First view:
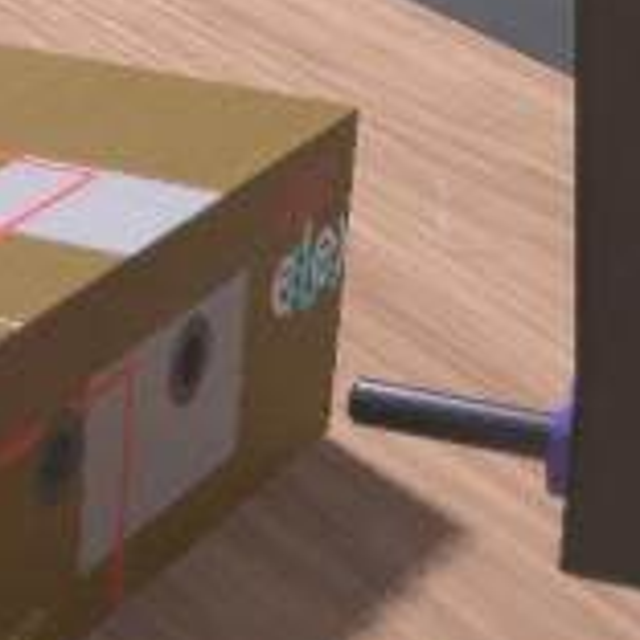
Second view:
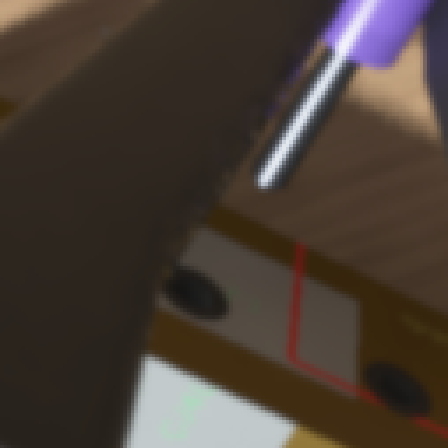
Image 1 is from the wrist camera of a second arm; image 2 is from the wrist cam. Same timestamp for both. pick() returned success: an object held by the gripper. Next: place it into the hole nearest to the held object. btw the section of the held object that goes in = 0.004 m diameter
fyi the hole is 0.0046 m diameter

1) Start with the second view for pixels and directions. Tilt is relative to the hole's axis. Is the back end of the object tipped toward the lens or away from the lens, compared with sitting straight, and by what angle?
Toward the lens, 2°
